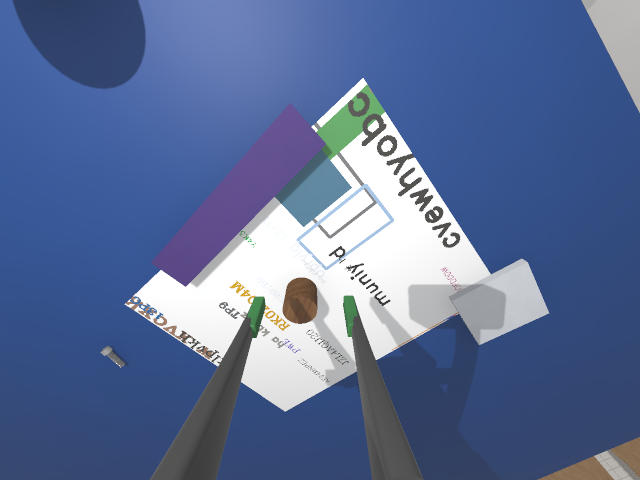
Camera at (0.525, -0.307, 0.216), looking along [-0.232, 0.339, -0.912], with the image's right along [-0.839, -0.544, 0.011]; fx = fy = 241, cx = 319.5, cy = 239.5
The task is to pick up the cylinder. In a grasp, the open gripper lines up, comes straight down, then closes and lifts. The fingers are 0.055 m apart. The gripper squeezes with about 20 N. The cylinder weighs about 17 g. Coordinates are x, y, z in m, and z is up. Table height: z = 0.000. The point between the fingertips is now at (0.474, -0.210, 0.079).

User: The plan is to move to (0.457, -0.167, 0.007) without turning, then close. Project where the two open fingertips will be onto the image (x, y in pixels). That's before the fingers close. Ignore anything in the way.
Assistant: (274, 292) and (326, 291)

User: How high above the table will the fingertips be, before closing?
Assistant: 0.007 m

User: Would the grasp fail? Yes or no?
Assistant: No
